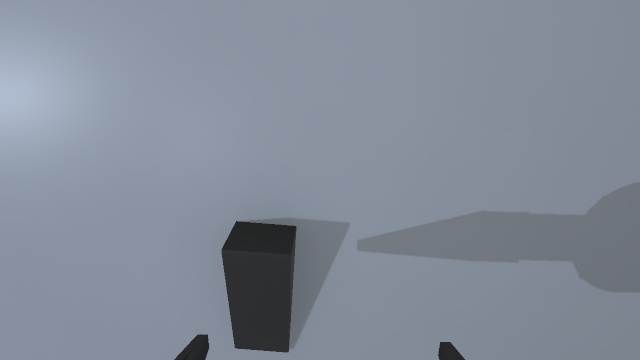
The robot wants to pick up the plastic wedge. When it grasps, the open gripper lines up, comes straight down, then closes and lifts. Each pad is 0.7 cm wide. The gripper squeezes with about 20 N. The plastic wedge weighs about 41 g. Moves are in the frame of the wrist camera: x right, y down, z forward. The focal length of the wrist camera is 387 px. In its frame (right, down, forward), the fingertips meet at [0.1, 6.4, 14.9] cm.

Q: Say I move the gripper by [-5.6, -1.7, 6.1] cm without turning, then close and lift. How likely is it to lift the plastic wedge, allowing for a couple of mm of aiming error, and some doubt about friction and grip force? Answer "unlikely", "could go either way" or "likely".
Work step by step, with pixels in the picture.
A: Open fingertips: [137, 264] and [300, 269]
Their height above the table: 0.7 cm
Way in: clear.
The fingers overlap it by 1.7 cm from their tips.
Width at the pads: 3.2 cm
Once gripped, the pads press on it about 5° from head-on.
Weight: about 41 g
Center of mass: [261, 282], 0.7 cm horizontally from the middle of where it's gripped
The pads can hold that.
Answer: likely

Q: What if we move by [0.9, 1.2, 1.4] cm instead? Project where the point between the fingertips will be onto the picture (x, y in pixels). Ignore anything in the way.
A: [343, 359]

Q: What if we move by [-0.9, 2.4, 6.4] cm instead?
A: [305, 338]
